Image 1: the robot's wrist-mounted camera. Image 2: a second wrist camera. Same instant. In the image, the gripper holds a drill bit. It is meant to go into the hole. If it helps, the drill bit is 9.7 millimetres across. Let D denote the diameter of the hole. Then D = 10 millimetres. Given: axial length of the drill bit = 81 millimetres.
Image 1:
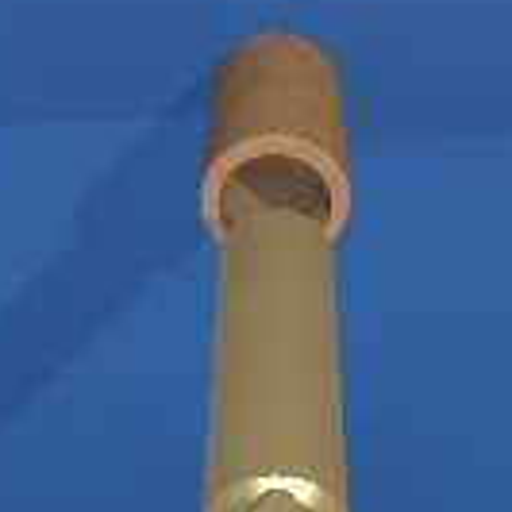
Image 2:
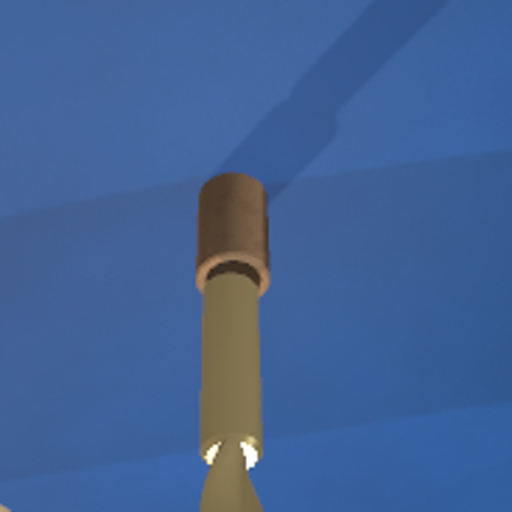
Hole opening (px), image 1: (274, 204)
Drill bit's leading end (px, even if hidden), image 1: (276, 251)
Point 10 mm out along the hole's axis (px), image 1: (274, 264)
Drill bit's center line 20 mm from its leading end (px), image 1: (275, 392)
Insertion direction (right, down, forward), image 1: [0.01, -0.41, 0.91]
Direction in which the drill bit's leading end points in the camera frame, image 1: [0.01, -0.41, 0.91]
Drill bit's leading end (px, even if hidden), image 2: (230, 289)
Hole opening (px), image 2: (233, 280)
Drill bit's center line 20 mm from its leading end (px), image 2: (230, 376)
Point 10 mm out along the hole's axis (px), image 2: (233, 321)
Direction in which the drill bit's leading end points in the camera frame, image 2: [-0.03, -0.81, 0.59]
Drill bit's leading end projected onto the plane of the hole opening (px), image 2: (230, 272)
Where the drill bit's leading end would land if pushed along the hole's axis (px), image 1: (276, 226)
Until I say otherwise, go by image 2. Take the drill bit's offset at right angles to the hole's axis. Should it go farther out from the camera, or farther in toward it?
Farther out from the camera, 2.2 mm.
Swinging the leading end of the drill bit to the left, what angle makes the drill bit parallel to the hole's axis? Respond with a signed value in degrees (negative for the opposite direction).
0
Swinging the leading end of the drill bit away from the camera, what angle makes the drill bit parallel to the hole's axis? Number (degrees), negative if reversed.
0
